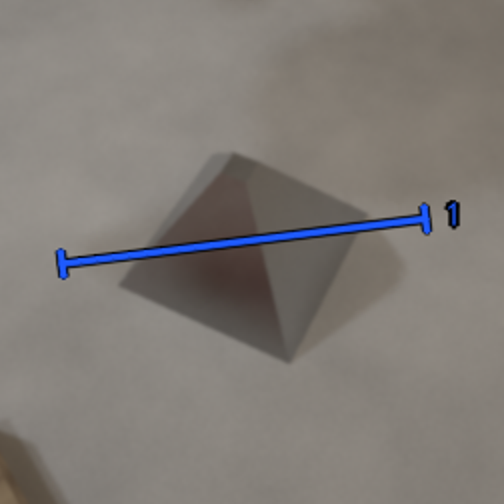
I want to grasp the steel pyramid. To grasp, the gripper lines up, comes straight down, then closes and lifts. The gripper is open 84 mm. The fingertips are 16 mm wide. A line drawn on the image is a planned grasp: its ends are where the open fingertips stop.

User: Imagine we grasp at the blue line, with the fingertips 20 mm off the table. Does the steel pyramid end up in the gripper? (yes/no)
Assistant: no
